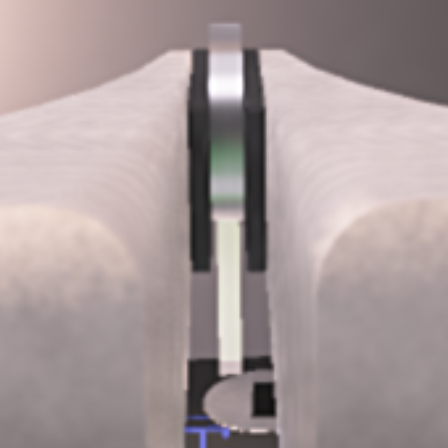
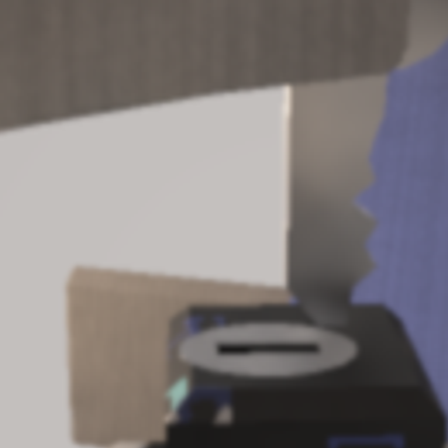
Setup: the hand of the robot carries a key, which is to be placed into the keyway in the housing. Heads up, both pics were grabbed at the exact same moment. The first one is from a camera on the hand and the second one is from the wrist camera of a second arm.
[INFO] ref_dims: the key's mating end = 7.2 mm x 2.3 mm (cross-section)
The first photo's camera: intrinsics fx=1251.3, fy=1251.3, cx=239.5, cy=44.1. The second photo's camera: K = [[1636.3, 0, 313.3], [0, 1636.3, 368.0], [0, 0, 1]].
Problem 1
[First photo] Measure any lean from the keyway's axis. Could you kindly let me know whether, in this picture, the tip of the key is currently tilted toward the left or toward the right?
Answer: The tip is tilted toward the left.
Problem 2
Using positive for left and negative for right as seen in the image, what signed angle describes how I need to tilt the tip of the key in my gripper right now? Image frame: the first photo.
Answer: -3°
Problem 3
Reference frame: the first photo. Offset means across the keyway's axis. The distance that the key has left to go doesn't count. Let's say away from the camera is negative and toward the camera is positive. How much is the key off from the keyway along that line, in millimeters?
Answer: -5.2 mm
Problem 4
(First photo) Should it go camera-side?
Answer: Yes.
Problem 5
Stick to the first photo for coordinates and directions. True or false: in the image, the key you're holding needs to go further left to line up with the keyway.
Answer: False
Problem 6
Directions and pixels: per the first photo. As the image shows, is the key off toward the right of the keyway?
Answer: No
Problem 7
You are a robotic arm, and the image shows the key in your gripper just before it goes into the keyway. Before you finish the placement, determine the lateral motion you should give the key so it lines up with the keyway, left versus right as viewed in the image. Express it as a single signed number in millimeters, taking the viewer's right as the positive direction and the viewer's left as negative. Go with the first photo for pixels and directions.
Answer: +3.5 mm
